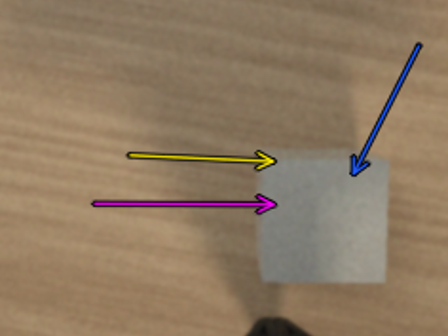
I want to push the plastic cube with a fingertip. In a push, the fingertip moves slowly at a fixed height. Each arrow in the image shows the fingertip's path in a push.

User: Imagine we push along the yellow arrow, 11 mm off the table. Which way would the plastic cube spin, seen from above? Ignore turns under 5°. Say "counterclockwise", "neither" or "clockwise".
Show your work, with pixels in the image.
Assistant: The push goes from (129, 155) to (272, 161).
In the image, it goes mostly right.
The center of mass is at (315, 209).
The push's line passes above the center of mass.
Pushing right, above the center of mass, turns it clockwise.
Answer: clockwise
